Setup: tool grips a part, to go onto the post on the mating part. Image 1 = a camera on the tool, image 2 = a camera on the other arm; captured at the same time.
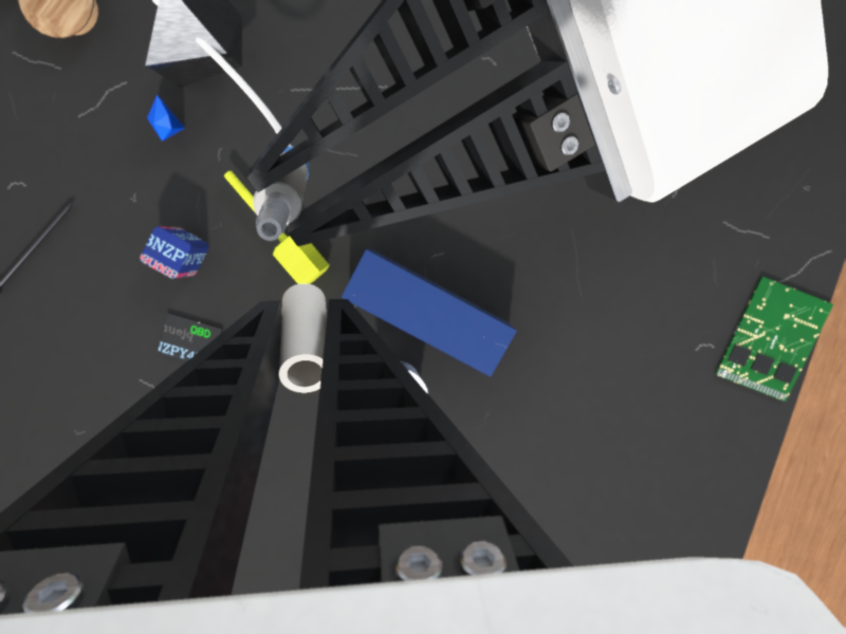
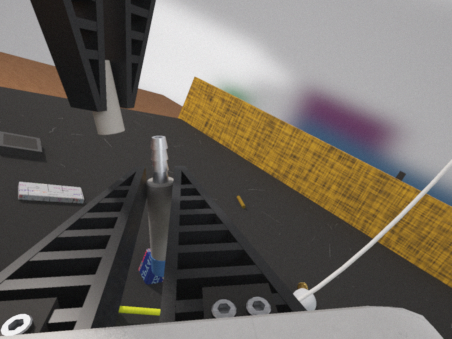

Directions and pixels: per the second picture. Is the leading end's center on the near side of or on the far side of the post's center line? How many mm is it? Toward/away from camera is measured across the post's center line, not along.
Far side, 7.9 mm
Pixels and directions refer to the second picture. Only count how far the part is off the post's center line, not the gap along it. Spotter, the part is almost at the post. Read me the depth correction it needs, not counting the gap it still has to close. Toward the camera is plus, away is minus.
+7.9 mm
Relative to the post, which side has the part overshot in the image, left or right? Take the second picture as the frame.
Left
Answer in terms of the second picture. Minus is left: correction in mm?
21.3 mm
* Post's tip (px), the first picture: (269, 229)
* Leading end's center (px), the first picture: (304, 300)
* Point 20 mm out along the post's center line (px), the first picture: (260, 257)
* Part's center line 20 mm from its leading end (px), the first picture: (304, 343)
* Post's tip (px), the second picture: (158, 137)
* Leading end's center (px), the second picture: (111, 132)
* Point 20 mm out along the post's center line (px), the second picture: (156, 94)
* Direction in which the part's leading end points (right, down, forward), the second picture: [0.11, 0.94, 0.32]
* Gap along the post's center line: 1.5 mm
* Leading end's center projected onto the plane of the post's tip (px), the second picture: (112, 135)
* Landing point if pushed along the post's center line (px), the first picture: (304, 298)
